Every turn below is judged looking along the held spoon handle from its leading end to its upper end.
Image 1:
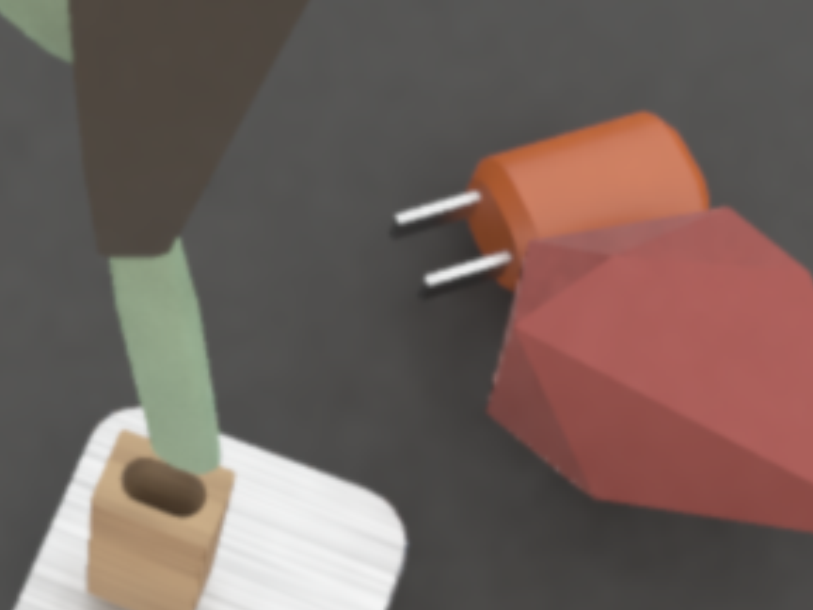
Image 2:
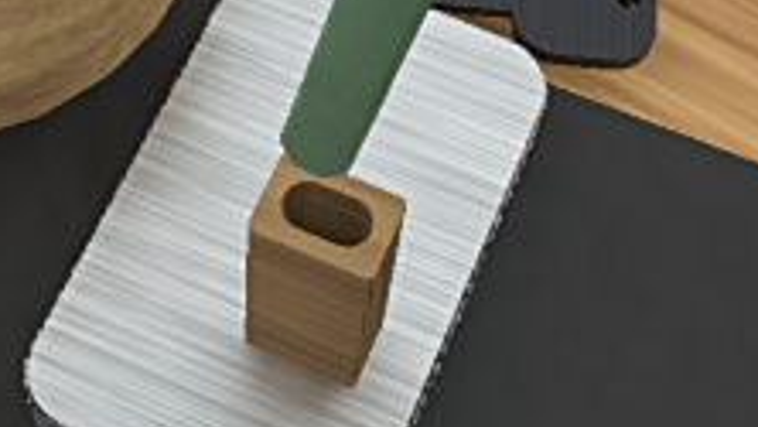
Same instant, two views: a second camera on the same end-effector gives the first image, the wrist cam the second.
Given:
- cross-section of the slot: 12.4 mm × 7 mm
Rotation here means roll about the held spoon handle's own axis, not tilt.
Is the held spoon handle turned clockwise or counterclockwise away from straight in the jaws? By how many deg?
counterclockwise, 25°
